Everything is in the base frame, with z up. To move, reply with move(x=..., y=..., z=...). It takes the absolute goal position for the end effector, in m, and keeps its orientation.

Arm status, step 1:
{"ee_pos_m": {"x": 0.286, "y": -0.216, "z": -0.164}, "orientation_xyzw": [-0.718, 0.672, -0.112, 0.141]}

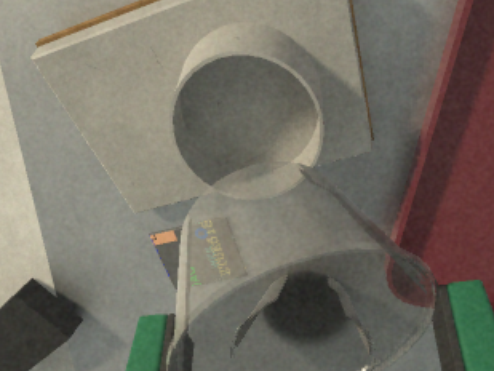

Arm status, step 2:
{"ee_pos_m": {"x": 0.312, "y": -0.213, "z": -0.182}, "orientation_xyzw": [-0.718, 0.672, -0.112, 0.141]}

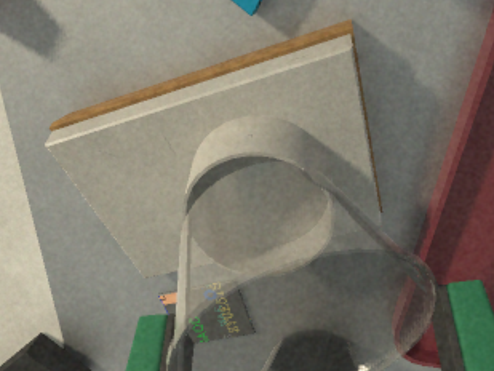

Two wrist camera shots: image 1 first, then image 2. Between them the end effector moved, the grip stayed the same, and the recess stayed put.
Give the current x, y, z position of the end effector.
{"x": 0.312, "y": -0.213, "z": -0.182}
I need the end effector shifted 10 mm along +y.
move(x=0.312, y=-0.203, z=-0.182)
